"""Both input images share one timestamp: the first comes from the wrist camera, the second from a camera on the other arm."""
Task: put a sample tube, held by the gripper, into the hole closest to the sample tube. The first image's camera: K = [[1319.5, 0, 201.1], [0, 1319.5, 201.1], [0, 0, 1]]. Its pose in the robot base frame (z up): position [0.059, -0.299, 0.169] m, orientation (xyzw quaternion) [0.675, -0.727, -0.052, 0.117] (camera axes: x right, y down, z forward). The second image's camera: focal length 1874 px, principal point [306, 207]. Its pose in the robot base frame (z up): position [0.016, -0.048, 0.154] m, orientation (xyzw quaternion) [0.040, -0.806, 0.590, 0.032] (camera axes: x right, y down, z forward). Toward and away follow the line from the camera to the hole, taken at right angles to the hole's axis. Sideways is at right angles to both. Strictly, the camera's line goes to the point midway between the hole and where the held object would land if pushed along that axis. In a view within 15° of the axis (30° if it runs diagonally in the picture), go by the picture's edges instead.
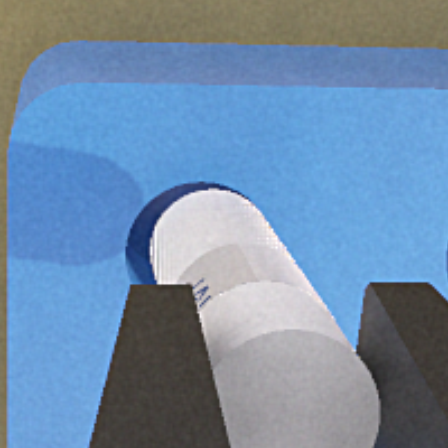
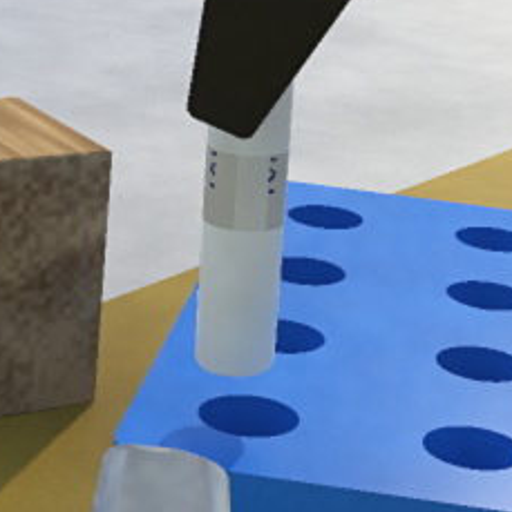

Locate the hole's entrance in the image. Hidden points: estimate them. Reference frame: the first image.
[199, 254]

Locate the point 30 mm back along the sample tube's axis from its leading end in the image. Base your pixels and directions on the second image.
[246, 174]

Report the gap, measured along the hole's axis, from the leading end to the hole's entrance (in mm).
8.2 mm

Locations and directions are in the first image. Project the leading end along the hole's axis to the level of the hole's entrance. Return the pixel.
[202, 226]

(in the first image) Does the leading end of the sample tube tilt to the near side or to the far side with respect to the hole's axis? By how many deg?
Far side, 1°

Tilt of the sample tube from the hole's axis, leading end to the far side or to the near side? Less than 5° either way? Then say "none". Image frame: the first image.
none

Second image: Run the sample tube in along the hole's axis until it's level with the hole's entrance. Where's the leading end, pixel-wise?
[229, 412]

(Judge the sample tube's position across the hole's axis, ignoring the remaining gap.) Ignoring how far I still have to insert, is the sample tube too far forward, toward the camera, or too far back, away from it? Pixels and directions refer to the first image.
It's too far forward.

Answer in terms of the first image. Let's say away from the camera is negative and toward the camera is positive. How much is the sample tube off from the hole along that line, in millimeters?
+2.7 mm

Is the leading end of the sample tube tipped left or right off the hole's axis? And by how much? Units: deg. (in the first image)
Left, 1°

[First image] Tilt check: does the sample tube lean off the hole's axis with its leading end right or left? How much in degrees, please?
Left, 1°

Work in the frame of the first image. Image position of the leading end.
[210, 247]

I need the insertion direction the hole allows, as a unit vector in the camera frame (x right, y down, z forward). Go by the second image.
[-0.10, 0.95, 0.30]

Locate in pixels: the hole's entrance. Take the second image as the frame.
[248, 415]

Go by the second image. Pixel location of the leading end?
[234, 363]

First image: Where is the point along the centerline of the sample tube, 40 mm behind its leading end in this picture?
[273, 386]

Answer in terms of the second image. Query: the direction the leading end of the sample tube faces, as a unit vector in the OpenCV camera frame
[-0.07, 0.95, 0.30]

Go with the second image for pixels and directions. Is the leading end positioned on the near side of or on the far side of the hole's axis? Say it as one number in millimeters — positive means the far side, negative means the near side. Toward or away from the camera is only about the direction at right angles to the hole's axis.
+0.5

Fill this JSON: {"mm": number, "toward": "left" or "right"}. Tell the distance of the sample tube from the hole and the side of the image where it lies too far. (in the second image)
{"mm": 3.0, "toward": "left"}

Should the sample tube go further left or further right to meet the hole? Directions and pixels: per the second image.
right
